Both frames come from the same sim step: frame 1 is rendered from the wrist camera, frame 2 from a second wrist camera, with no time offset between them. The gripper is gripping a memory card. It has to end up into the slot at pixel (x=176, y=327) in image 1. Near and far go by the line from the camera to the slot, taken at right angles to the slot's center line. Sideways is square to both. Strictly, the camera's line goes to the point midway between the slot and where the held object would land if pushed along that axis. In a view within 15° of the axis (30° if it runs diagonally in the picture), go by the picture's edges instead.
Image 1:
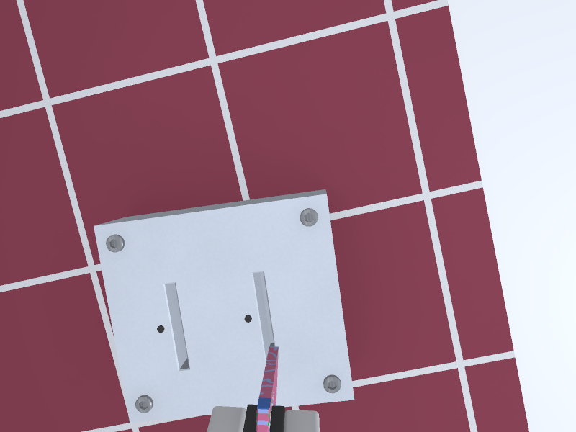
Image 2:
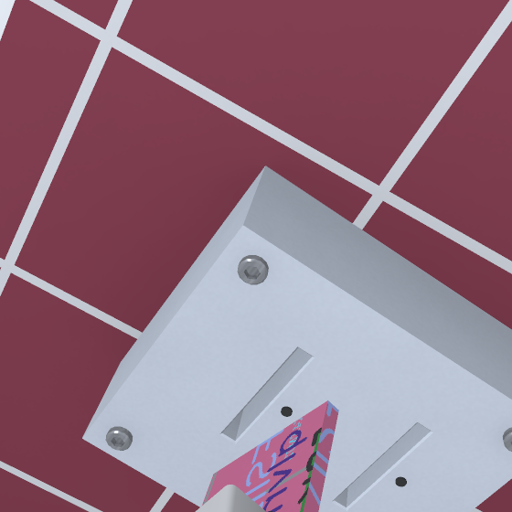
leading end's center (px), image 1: (272, 397)
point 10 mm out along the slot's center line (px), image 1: (165, 340)
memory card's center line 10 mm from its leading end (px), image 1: (269, 417)
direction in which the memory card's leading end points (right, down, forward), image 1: [0.03, -0.05, 1.00]
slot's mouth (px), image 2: (380, 468)
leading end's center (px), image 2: (273, 442)
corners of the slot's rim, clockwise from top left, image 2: (333, 501), (417, 424), (430, 432), (346, 509)
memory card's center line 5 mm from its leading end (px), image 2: (265, 469)
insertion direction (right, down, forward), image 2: [0.14, -0.45, 0.88]
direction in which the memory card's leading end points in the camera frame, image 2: [0.21, -0.46, 0.86]
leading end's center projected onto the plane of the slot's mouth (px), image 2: (292, 345)
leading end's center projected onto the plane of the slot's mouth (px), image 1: (280, 358)
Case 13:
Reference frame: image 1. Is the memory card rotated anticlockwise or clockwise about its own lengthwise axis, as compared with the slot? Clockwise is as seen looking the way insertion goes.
clockwise
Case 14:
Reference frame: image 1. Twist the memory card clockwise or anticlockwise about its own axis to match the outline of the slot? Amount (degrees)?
anticlockwise, 10°
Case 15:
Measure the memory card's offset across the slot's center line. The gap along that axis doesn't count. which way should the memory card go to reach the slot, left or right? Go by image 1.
left
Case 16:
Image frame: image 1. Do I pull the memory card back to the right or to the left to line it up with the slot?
left
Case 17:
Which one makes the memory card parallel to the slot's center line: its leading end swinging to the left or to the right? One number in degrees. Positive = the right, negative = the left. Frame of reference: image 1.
0
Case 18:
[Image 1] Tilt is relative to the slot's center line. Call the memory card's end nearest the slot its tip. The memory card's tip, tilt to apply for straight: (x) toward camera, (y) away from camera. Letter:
x
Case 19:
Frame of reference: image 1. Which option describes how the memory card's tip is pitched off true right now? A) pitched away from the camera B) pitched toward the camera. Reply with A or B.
A
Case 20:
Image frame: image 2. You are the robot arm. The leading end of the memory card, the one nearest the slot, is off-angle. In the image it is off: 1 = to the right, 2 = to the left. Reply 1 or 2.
1
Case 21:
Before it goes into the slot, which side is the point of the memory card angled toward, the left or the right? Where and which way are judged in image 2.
It's angled toward the right.
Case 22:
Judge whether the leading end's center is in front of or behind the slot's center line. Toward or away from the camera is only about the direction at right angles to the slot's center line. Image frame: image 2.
in front
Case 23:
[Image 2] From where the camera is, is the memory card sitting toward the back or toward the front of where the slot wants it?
front
